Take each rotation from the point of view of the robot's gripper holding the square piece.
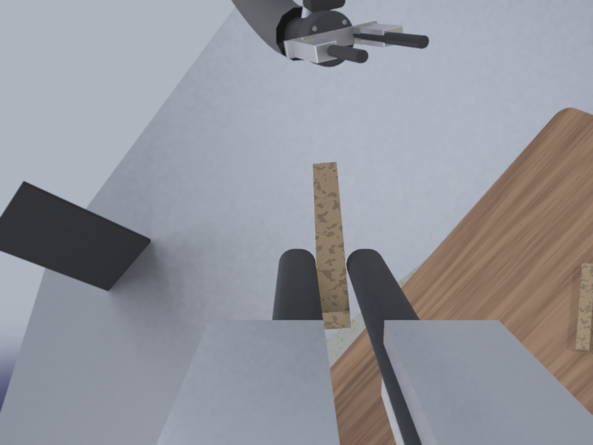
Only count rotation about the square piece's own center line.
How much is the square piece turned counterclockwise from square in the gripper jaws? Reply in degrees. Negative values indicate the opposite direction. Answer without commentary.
+7
